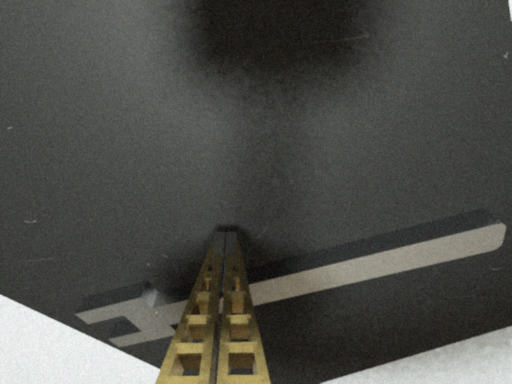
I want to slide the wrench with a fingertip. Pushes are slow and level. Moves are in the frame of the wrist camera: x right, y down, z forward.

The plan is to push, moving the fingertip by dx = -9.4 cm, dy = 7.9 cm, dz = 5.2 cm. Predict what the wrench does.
It slides, and turns counterclockwise by about 15° (seen from above).
